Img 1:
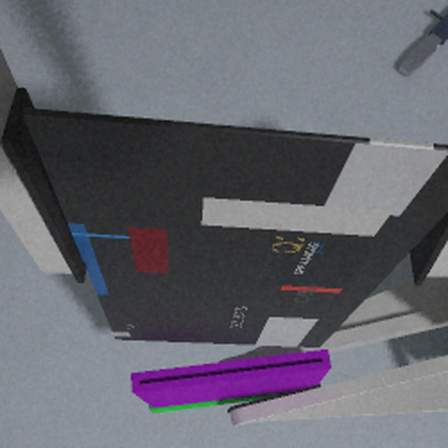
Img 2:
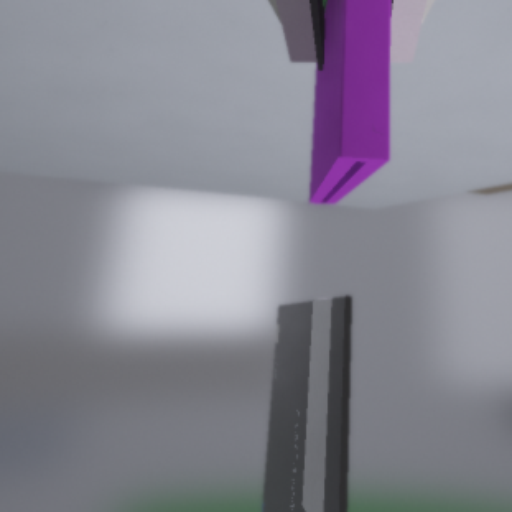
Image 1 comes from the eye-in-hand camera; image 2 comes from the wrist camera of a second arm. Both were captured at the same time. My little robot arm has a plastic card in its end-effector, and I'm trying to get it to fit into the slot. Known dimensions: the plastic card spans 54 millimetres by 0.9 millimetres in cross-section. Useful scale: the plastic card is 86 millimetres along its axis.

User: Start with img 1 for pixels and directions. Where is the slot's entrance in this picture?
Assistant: (231, 370)

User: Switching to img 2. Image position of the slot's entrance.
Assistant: (336, 188)

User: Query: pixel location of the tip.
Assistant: (304, 301)

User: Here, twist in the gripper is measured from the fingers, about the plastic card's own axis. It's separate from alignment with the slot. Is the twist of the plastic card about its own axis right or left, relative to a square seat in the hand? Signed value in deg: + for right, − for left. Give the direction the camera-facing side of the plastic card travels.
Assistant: 0

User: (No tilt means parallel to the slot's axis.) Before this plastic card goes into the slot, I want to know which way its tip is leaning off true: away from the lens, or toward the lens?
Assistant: Away from the lens

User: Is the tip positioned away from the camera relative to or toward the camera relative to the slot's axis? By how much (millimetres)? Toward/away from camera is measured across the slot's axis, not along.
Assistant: Away, 2 mm

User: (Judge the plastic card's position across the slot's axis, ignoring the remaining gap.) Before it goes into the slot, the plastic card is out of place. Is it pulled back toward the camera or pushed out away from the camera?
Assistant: Pushed out

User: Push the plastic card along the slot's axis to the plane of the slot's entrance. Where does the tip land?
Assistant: (309, 189)

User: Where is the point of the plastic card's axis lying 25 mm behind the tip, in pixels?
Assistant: (292, 492)

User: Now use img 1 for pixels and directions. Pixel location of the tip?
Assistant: (219, 342)

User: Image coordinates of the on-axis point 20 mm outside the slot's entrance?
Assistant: (229, 355)

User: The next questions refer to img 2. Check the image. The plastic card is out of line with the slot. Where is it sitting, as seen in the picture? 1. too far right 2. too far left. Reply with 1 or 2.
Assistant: 2

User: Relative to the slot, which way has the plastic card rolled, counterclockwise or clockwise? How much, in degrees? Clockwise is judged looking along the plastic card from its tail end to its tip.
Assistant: Clockwise, 8°

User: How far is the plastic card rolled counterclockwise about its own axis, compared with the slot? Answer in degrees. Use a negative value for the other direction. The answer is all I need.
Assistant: -8

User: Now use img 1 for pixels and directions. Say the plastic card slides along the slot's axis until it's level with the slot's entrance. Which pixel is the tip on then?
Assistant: (222, 357)

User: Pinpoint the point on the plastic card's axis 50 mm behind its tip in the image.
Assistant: (240, 264)

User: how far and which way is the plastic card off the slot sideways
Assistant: 3 mm left
